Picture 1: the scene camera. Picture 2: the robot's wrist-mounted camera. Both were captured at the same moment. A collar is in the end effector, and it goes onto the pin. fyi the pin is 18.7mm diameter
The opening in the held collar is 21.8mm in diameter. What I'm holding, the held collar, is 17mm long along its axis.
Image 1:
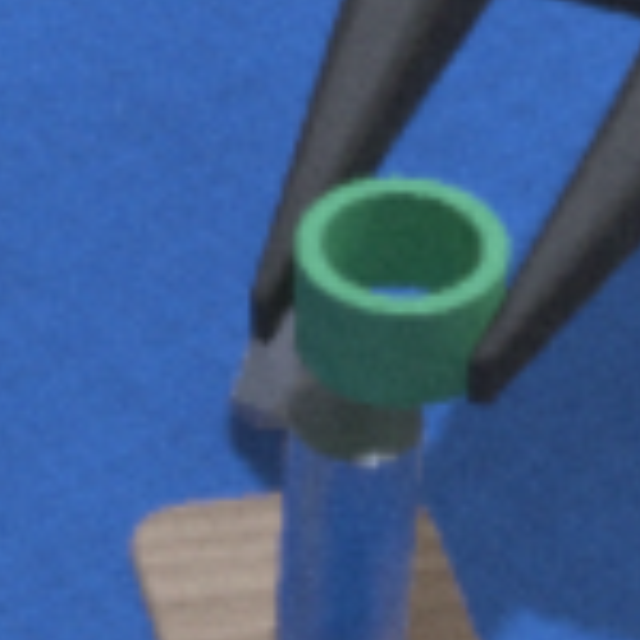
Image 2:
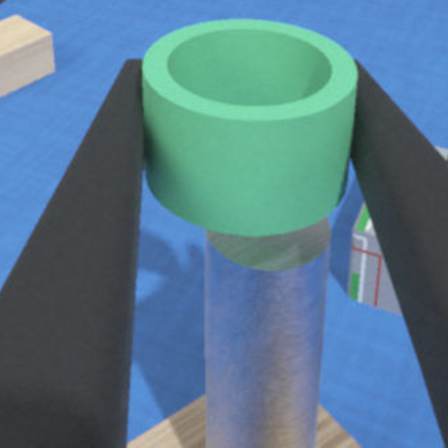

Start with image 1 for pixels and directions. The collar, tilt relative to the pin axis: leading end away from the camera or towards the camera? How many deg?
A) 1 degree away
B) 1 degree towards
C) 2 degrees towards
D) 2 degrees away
D

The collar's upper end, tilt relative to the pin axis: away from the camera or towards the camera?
Towards

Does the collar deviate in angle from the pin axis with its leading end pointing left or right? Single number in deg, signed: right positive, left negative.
+2

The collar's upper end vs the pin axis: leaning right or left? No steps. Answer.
Left

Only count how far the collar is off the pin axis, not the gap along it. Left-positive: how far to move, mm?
4.7 mm

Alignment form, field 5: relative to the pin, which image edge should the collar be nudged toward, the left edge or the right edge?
Left edge

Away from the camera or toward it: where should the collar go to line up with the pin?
Toward it

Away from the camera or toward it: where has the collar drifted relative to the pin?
Away from it
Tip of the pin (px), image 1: (356, 418)
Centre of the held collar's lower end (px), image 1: (398, 340)
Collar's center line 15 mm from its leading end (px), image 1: (401, 254)
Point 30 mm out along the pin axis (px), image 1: (370, 244)
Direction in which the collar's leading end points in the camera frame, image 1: [0.01, 0.81, 0.58]
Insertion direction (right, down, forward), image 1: [-0.03, 0.83, 0.56]
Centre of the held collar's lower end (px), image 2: (245, 170)
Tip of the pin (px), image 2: (267, 224)
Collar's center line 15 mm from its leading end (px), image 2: (248, 75)
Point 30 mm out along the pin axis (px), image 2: (273, 48)
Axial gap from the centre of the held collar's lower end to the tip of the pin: 12.5 mm
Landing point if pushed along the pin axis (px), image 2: (243, 241)
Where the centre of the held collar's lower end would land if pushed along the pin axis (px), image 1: (392, 411)
